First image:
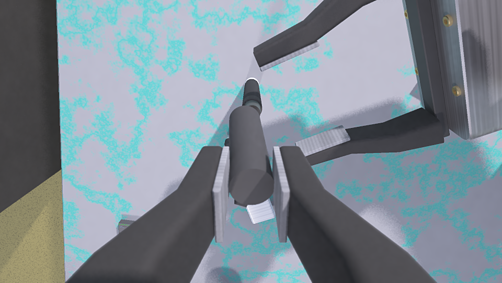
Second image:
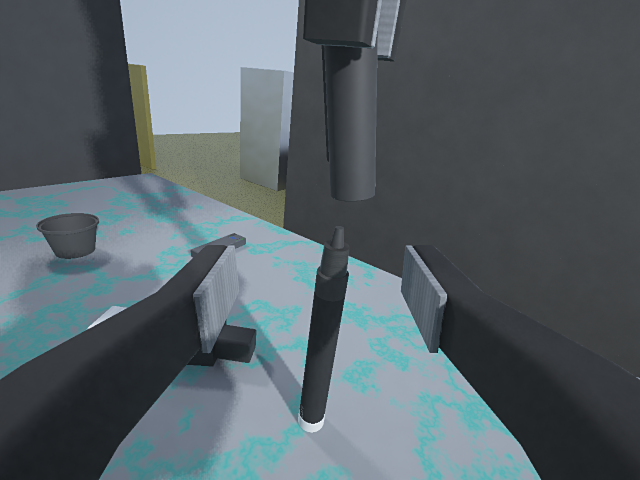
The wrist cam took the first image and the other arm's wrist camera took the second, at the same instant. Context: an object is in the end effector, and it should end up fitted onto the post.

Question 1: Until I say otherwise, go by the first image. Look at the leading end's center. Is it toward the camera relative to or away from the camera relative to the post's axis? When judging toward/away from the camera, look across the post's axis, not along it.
Toward

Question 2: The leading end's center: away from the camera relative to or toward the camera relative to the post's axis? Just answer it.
Toward

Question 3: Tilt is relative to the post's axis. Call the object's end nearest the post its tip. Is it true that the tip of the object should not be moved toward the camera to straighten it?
Yes

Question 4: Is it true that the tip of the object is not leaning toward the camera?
No

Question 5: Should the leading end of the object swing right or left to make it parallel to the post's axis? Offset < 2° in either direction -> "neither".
Right

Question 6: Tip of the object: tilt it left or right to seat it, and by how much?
Right by 4°

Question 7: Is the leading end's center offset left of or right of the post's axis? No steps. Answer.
Left

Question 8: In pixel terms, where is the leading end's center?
[244, 119]

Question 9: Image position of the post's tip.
[252, 116]

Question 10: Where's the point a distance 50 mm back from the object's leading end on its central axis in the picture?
[251, 180]

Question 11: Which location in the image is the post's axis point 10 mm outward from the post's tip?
[252, 122]

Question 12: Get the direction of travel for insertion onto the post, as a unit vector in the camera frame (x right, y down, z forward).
[0.00, -0.35, 0.94]

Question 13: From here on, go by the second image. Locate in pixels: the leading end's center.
[352, 194]

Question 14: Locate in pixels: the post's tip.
[339, 227]

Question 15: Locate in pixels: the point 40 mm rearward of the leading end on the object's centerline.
[350, 65]

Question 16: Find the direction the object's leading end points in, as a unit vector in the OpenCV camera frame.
[0.06, 0.91, 0.42]

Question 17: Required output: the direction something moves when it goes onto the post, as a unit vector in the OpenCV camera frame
[-0.11, 0.90, 0.42]

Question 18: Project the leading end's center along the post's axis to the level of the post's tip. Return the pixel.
[347, 225]

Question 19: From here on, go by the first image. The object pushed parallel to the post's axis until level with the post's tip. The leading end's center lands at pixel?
[245, 113]

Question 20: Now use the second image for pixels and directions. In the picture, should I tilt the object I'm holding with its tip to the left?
Yes

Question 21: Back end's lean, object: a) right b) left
b
